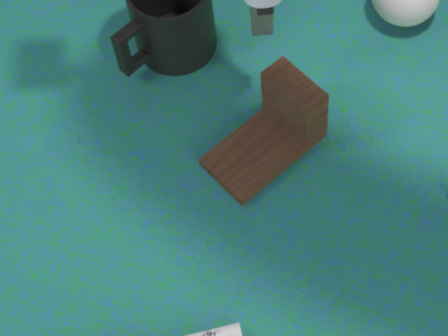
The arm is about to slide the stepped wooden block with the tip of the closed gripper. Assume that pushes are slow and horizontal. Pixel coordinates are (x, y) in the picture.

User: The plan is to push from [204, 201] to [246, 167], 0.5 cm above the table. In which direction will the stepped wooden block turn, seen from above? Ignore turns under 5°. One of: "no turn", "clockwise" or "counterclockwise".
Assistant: no turn
